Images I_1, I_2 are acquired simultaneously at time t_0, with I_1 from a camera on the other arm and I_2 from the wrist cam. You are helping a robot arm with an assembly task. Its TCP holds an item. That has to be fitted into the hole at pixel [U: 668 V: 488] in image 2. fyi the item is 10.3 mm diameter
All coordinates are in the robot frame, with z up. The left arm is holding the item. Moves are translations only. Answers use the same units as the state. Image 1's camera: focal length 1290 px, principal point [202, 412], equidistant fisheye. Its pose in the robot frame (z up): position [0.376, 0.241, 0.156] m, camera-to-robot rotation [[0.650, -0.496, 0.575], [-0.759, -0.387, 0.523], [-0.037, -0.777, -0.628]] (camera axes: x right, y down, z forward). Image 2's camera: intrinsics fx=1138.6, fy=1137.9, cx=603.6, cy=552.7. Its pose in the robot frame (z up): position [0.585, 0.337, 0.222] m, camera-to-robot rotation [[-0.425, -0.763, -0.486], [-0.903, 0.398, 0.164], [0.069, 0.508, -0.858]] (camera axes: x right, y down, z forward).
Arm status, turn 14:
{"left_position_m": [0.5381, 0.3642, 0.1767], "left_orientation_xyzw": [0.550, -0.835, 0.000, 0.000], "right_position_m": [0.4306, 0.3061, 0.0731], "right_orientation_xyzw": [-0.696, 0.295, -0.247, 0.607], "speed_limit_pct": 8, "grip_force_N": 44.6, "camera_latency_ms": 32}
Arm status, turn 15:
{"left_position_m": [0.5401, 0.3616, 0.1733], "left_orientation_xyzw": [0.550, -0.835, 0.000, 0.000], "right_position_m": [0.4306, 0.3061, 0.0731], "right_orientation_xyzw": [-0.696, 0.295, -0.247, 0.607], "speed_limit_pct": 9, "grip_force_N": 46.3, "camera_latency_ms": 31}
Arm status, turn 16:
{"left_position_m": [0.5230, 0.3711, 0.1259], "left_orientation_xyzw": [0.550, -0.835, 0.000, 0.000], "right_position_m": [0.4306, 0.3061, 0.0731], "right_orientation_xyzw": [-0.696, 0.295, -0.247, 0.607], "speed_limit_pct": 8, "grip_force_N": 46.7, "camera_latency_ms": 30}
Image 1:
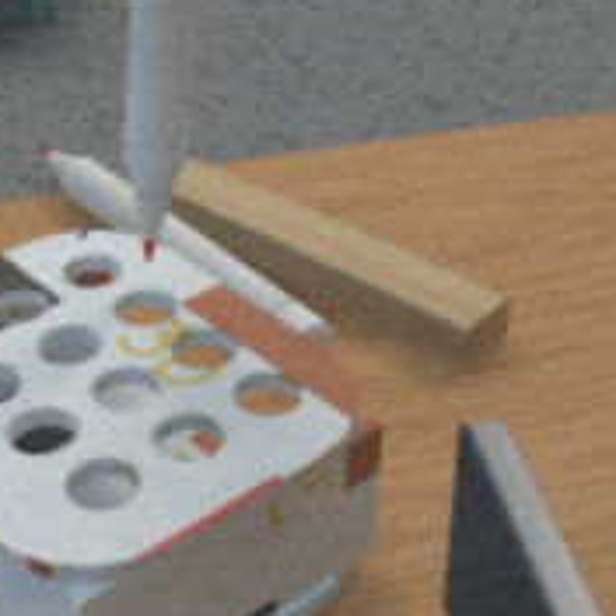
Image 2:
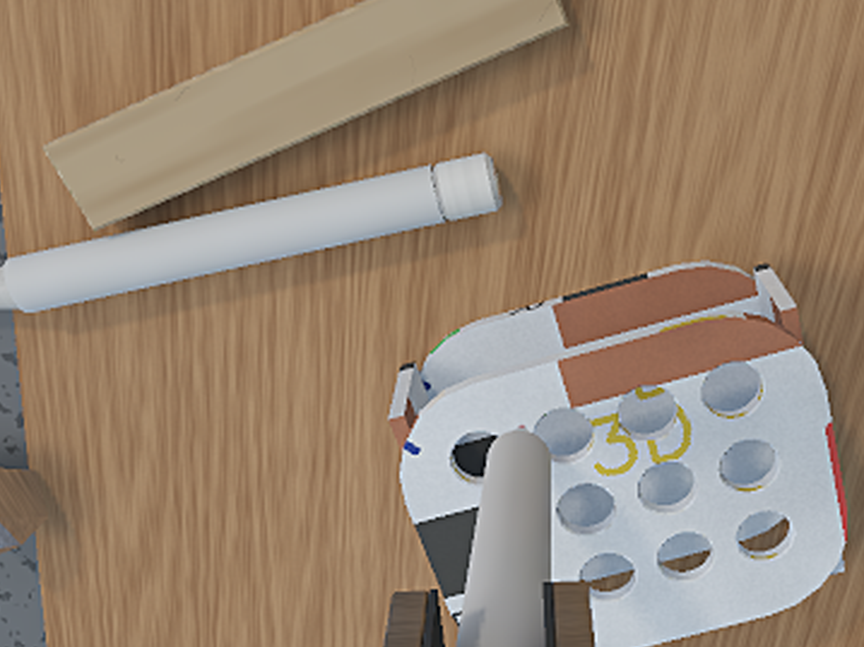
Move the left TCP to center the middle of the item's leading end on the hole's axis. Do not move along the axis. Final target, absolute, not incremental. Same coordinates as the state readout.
[0.4980, 0.3533, 0.1259]
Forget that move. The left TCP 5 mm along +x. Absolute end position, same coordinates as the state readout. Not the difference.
[0.5280, 0.3711, 0.1259]
